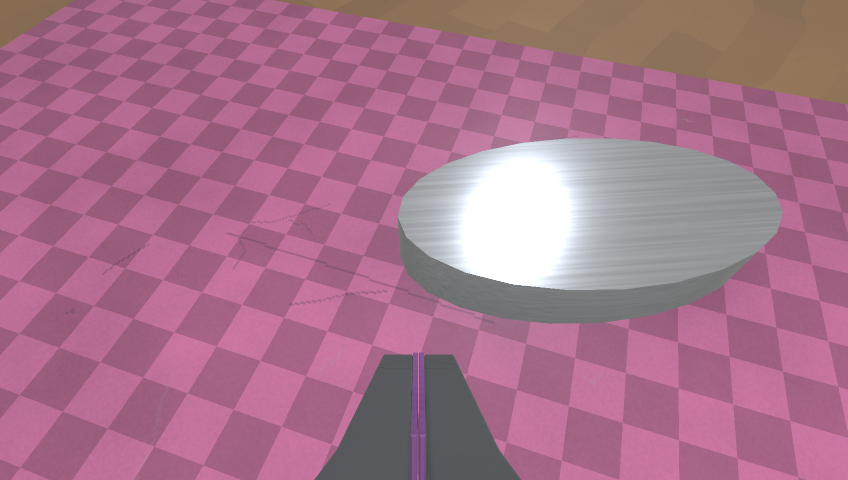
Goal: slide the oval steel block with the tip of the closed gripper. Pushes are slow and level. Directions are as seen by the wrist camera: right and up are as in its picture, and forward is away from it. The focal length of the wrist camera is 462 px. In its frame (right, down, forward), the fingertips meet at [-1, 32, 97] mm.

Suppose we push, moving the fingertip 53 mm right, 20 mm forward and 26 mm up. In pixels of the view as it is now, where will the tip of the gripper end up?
[627, 263]

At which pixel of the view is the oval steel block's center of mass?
[582, 225]

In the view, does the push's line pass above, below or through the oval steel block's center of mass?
Below it

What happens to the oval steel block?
It slides, and turns counterclockwise by about 15° (seen from above).

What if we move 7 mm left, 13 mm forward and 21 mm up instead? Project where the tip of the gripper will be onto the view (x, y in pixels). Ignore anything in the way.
[390, 287]

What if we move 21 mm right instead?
[520, 391]

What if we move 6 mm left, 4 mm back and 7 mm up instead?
[389, 362]
